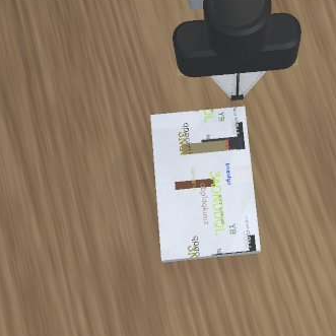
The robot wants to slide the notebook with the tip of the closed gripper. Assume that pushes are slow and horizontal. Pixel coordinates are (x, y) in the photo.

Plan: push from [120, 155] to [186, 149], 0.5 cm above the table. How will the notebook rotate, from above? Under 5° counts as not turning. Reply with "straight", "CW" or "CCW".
CW
